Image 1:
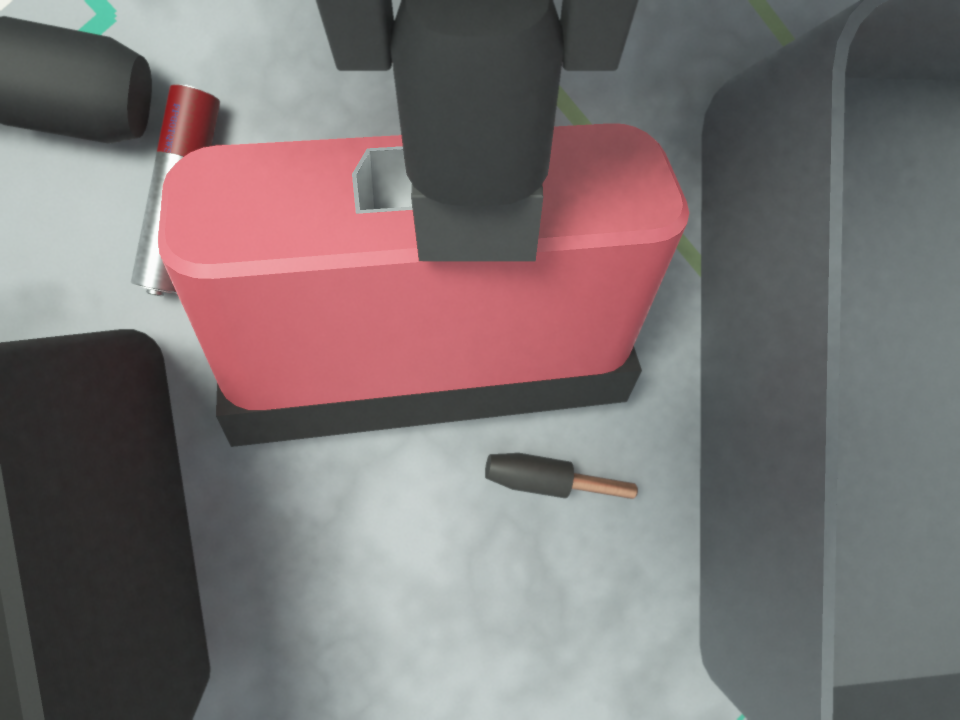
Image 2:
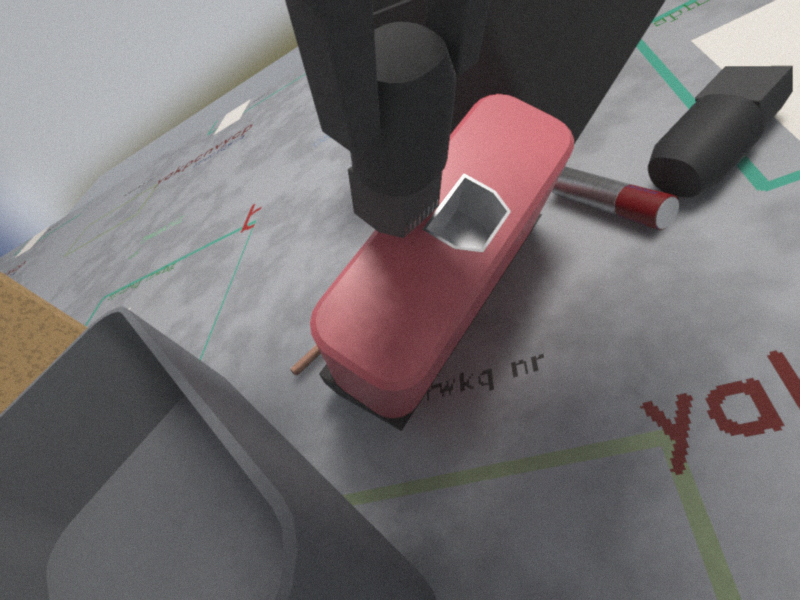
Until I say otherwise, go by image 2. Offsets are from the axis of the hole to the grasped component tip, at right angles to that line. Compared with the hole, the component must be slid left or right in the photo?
Right
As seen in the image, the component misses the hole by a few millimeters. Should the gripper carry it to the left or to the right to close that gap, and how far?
To the right, 17.9 mm
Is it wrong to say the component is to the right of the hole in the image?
Yes
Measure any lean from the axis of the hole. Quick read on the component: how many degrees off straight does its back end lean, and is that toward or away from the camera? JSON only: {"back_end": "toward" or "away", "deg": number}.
{"back_end": "away", "deg": 6}
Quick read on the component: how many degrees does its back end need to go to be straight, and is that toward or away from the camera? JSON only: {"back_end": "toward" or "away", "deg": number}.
{"back_end": "toward", "deg": 6}
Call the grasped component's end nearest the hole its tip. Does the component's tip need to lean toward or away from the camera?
It needs to lean away from the camera.
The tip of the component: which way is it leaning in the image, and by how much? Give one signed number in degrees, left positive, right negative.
-2°
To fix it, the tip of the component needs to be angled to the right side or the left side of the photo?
It needs to be angled to the left side.
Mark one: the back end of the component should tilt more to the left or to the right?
right
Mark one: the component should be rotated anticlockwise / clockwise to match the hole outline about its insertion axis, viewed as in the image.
anticlockwise
